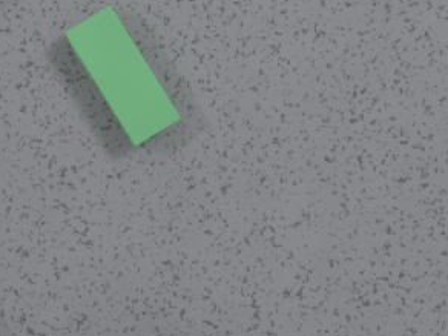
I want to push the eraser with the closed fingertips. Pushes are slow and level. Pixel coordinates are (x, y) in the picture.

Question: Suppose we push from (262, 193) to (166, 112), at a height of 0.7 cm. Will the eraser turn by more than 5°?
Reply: No
